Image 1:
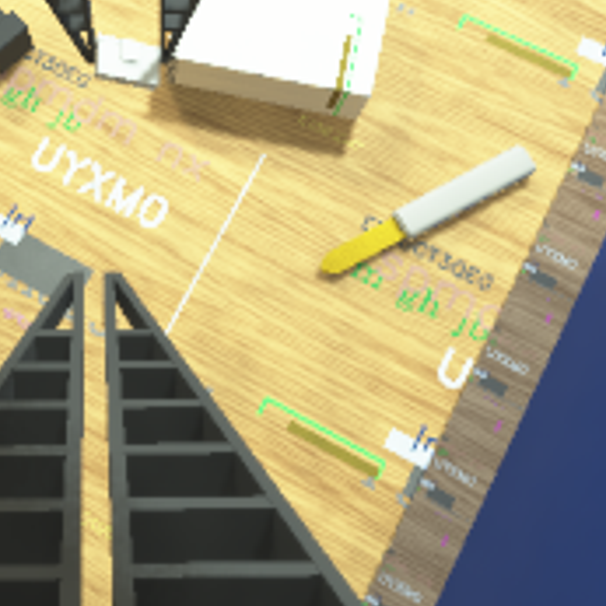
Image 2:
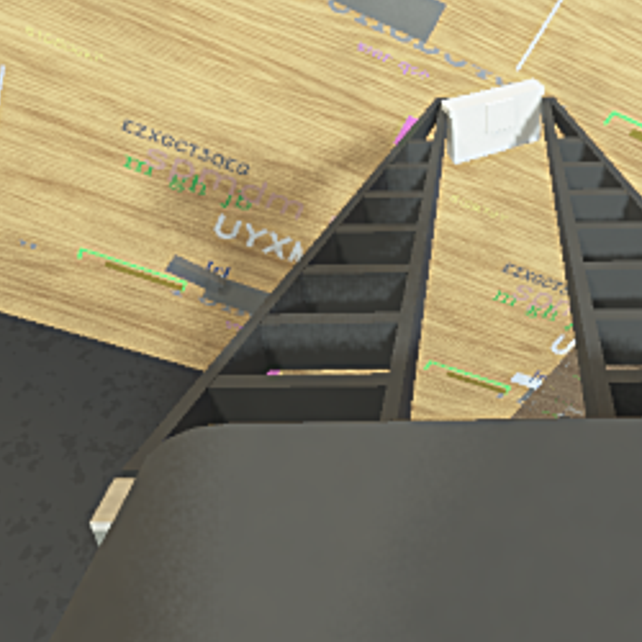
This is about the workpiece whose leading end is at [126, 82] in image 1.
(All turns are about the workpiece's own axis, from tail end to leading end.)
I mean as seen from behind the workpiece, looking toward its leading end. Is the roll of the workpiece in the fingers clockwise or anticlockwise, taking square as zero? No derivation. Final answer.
Anticlockwise
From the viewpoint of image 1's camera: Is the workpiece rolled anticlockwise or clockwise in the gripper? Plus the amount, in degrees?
Clockwise, 26°
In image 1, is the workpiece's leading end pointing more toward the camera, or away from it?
Toward
